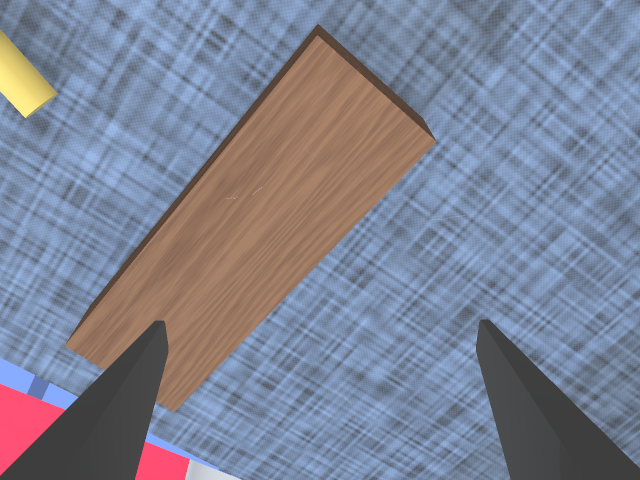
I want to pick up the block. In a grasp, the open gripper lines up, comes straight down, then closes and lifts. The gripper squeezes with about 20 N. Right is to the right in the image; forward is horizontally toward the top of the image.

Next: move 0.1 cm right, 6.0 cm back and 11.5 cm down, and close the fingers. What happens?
A finger hits the block on the way in.
